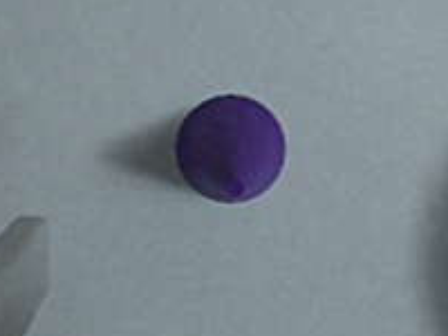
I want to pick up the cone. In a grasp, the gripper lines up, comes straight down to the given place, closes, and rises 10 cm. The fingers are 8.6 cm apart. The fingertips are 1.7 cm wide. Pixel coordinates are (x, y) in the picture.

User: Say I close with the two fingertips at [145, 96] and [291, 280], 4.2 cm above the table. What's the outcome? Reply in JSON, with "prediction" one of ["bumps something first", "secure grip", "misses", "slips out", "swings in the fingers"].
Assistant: {"prediction": "secure grip"}
